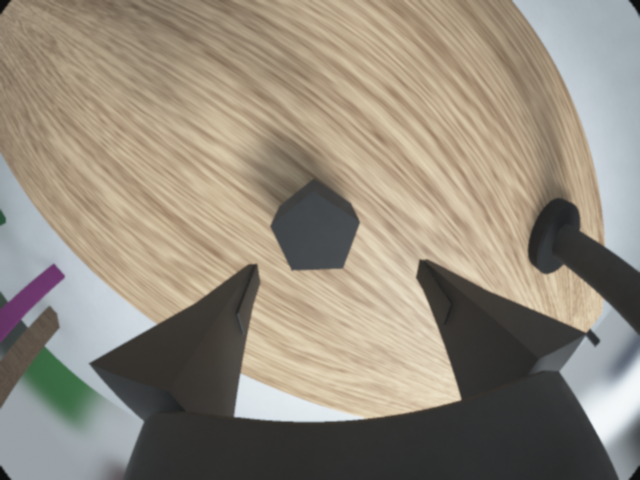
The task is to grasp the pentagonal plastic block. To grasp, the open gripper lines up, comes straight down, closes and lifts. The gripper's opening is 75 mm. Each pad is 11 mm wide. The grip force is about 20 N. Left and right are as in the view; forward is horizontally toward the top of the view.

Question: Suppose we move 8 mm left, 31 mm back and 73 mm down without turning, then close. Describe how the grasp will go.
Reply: It's held firmly, and lifts cleanly.
